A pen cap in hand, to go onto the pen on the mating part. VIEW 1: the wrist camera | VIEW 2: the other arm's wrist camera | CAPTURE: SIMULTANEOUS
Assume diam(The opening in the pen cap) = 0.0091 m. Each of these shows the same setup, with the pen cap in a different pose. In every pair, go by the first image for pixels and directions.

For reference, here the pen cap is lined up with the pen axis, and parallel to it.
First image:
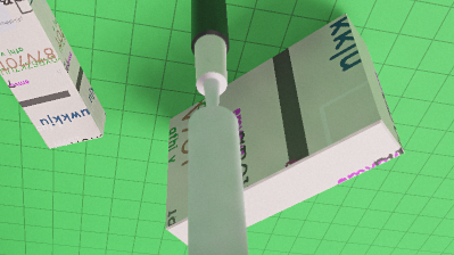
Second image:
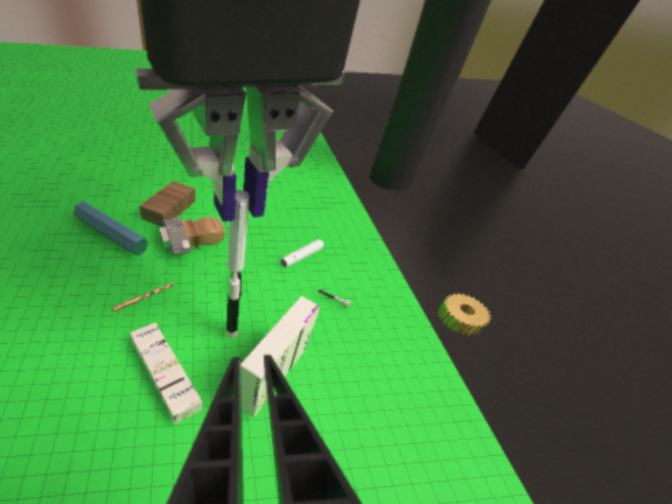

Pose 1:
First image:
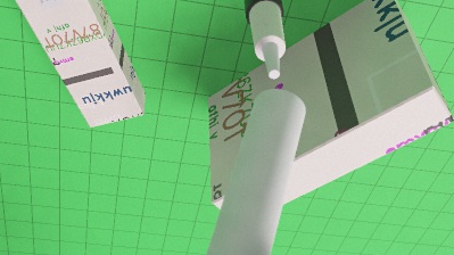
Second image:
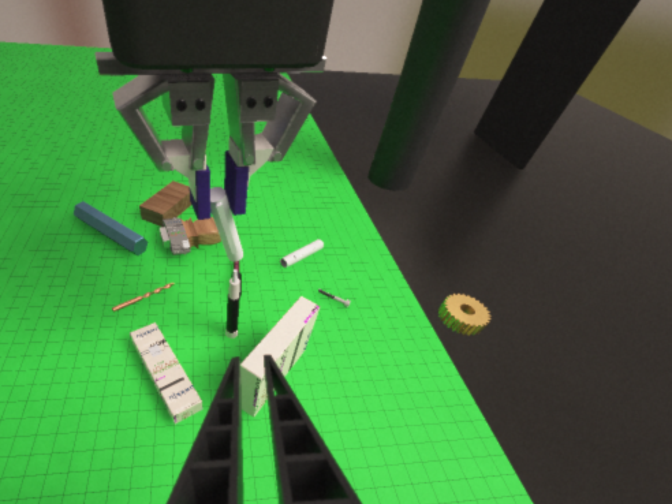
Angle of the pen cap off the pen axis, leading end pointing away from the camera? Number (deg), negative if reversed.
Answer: -5
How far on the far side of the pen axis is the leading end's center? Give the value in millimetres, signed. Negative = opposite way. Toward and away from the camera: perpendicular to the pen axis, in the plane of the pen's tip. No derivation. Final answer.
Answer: -1
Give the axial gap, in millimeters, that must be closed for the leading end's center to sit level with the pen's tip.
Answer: 13 mm

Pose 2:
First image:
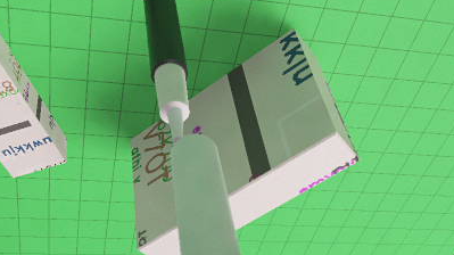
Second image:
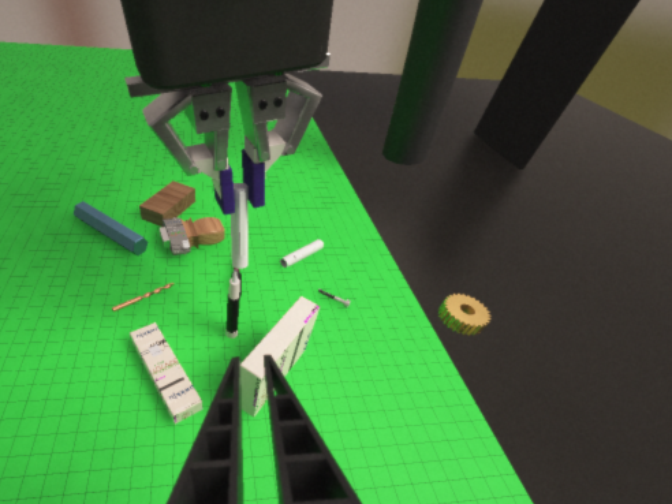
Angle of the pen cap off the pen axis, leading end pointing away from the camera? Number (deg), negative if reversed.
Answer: 11
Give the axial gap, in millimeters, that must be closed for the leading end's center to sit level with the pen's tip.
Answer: 5 mm
